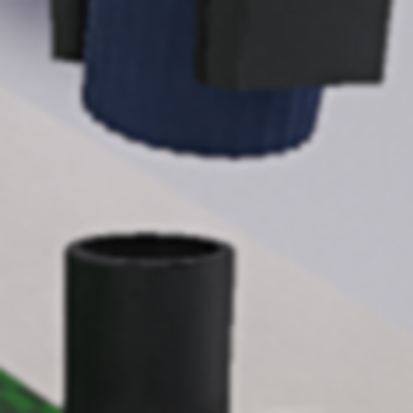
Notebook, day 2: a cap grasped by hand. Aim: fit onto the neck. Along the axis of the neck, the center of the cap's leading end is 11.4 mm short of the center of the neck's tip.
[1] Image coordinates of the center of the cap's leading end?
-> [197, 111]

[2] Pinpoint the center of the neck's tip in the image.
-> [150, 246]

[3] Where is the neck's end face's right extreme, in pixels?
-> [236, 248]

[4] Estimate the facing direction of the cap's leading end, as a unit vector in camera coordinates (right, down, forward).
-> [-0.09, 0.79, 0.61]

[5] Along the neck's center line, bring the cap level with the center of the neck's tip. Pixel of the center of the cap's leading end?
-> [192, 248]

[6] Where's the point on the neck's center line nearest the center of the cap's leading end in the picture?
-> [153, 110]

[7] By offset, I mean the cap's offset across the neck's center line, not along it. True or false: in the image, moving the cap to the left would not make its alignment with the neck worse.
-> True

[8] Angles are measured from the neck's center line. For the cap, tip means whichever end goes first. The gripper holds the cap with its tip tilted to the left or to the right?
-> The tip is tilted to the left.

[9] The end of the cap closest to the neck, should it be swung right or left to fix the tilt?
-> It should be swung right.

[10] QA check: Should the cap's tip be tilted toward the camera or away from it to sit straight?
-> The tip should be tilted 15° toward the camera.

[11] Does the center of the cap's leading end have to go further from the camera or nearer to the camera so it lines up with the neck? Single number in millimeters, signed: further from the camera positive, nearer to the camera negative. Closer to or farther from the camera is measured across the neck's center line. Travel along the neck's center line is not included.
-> 0.4
